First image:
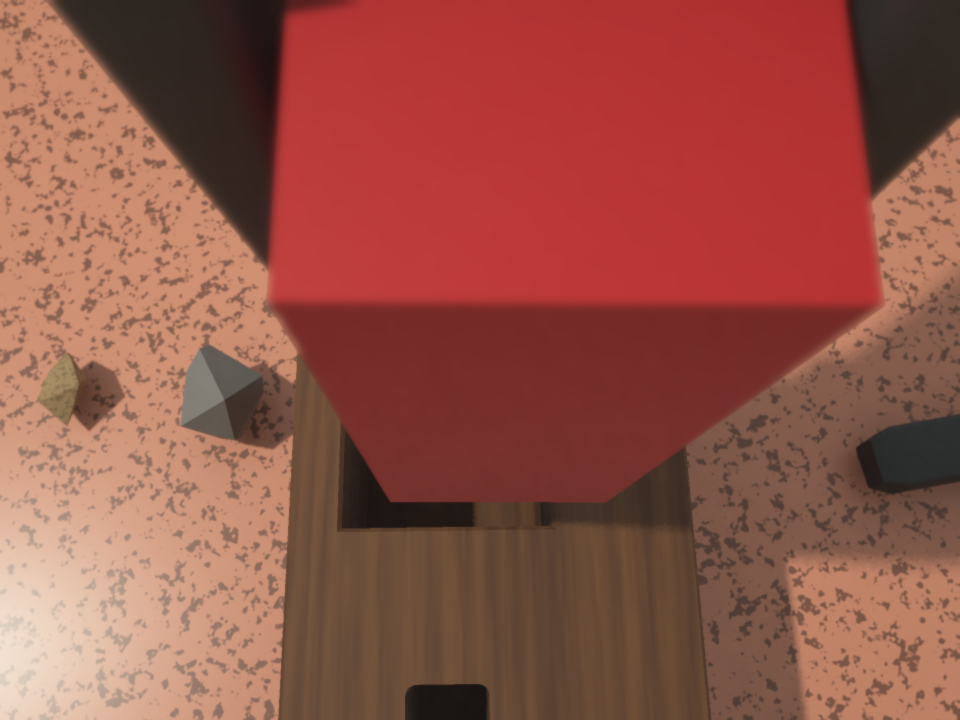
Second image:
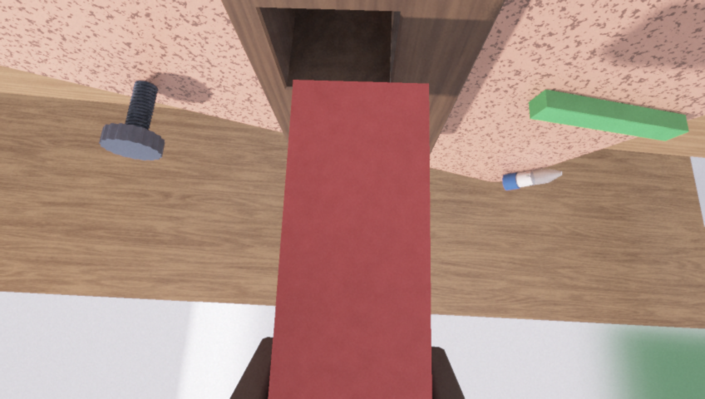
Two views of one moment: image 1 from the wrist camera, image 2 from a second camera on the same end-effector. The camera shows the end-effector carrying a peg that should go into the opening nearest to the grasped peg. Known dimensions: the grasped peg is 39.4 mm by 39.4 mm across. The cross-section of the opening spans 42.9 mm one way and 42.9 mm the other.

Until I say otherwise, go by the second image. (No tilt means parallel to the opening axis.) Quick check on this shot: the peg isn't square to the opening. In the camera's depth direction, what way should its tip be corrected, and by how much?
Away from the camera, 3°

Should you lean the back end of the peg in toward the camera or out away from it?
toward

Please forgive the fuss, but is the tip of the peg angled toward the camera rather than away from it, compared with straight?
Yes

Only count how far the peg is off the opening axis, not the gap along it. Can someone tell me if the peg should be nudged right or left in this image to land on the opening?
It should be nudged left.

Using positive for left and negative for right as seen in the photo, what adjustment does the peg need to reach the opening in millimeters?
+10.3 mm
